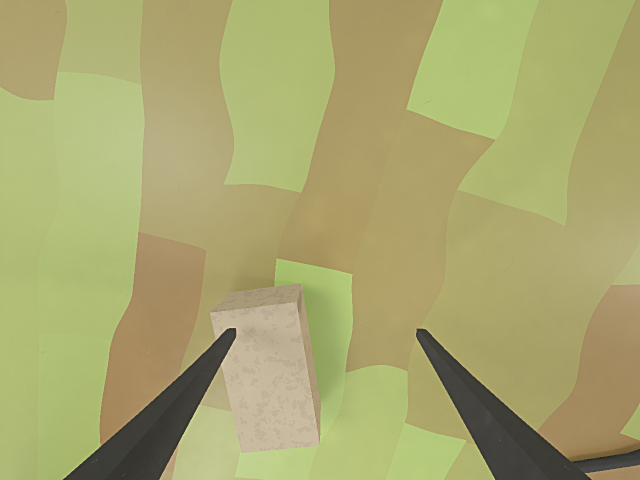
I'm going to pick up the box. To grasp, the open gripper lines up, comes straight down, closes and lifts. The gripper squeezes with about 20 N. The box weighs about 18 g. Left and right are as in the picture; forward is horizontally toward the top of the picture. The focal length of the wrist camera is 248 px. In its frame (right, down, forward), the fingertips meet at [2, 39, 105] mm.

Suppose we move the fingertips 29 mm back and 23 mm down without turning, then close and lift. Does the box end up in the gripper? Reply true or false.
false

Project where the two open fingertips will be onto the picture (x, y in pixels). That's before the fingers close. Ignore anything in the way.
[253, 359] and [396, 360]
